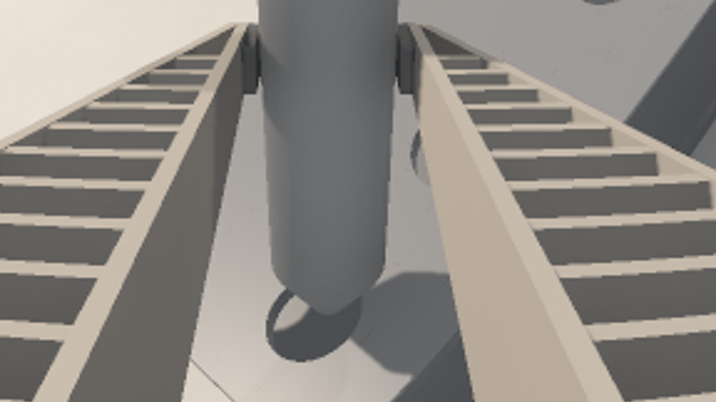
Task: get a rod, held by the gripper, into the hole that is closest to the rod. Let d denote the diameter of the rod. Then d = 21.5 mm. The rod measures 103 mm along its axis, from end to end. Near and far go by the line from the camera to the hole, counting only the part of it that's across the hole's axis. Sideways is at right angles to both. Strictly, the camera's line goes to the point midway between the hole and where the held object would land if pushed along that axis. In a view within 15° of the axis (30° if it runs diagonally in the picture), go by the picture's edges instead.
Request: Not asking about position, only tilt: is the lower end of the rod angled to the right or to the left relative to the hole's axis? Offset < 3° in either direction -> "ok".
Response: Left
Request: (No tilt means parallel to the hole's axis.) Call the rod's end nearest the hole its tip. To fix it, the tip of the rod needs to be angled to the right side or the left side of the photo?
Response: It needs to be angled to the right side.
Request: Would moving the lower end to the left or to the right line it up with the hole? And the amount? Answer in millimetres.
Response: 4.0 mm left
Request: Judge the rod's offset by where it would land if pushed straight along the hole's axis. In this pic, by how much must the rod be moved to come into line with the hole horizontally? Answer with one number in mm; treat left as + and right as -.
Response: +4.0 mm
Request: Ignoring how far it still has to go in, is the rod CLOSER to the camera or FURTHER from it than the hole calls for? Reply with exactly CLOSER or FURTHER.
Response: CLOSER
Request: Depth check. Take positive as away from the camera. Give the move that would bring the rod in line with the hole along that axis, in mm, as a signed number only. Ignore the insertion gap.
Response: +2.7
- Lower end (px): (328, 302)
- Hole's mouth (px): (313, 315)
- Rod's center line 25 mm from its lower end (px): (328, 213)
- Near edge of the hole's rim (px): (339, 347)
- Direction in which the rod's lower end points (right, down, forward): [0.00, 0.87, 0.50]
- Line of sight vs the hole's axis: 42°
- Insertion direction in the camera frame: [0.42, 0.74, 0.53]
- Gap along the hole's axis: 3.2 mm
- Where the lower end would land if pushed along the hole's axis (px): (334, 310)
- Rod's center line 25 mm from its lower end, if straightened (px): (270, 231)
